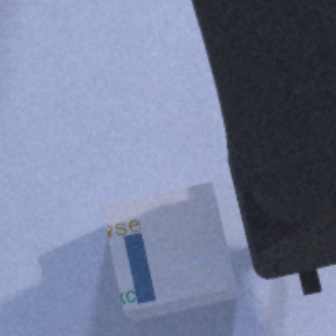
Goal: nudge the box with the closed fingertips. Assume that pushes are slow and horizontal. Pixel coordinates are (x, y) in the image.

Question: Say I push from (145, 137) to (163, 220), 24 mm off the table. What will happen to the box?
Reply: It slides along with almost no turn.
